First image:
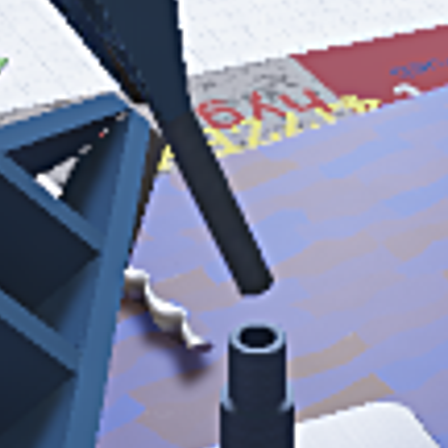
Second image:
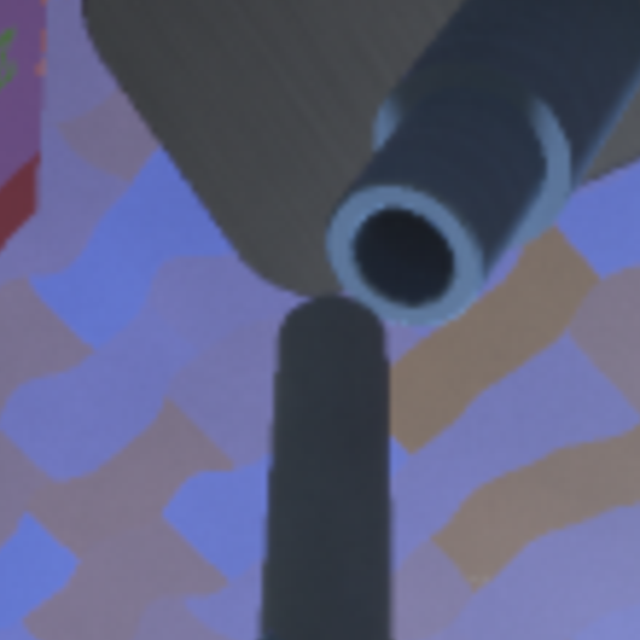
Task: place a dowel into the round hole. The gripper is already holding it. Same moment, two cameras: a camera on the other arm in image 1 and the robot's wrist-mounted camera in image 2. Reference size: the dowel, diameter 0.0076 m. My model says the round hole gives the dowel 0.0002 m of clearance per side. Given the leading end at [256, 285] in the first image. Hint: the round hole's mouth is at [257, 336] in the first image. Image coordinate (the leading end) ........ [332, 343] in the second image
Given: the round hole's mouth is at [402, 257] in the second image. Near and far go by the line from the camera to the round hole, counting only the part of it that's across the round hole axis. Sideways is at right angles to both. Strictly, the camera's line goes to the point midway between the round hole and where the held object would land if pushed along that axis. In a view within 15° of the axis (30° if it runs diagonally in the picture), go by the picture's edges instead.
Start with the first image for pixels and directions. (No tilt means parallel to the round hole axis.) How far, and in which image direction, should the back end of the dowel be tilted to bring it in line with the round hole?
22° to the right
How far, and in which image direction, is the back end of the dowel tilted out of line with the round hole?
22° to the left
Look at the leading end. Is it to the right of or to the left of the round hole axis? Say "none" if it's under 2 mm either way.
none
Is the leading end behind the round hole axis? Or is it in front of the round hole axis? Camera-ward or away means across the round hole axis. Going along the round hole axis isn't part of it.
In front
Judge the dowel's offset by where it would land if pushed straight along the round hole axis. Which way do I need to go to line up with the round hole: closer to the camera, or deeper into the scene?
Deeper into the scene.
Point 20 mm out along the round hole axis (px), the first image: [257, 257]
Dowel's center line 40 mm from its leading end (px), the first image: [178, 123]
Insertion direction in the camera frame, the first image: [-0.08, 0.82, 0.56]
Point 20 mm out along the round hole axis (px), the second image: [297, 404]
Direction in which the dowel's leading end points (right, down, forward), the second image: [-0.01, -0.57, 0.82]
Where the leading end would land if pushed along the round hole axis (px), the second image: [402, 246]
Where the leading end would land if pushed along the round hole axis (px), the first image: [256, 339]
